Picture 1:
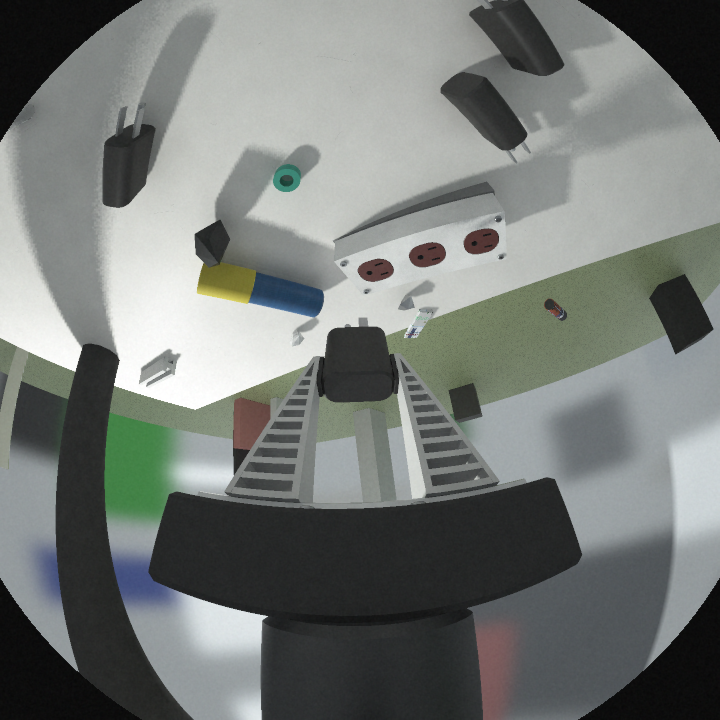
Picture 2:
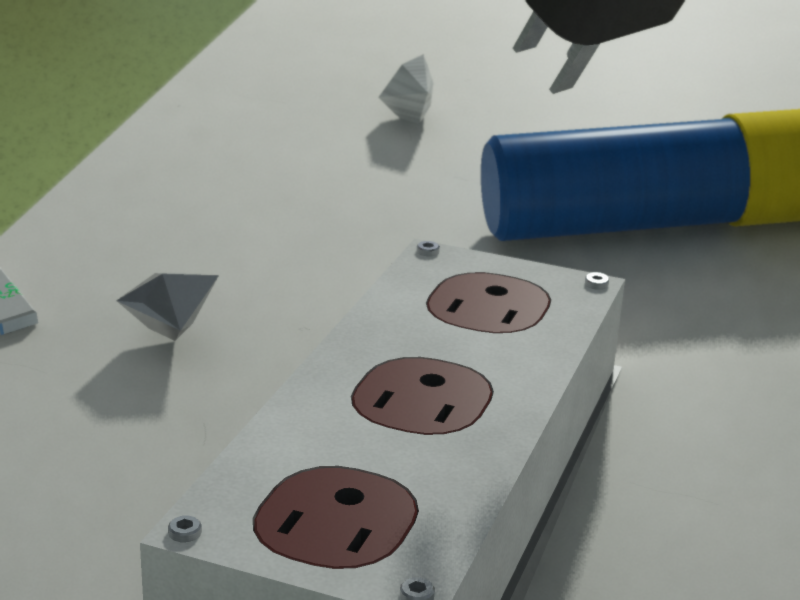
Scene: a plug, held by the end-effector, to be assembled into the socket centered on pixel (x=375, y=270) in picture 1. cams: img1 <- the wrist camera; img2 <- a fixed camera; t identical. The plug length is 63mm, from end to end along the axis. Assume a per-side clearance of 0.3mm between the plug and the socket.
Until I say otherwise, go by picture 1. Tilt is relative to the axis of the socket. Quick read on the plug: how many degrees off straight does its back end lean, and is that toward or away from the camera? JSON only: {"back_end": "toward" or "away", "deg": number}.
{"back_end": "toward", "deg": 29.0}

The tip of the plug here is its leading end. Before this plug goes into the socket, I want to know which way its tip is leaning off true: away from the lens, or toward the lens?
Away from the lens

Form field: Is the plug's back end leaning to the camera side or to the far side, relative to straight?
The back end leans 29.0° to the camera side.

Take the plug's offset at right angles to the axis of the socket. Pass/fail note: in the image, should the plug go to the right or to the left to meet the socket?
To the right

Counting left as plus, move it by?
-17.0 mm

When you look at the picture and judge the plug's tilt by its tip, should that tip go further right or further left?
The tip should go further right.

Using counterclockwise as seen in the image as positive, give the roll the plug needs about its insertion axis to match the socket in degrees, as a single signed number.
26.1

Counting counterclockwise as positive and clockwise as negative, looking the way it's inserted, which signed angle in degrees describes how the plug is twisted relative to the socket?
-26.1°
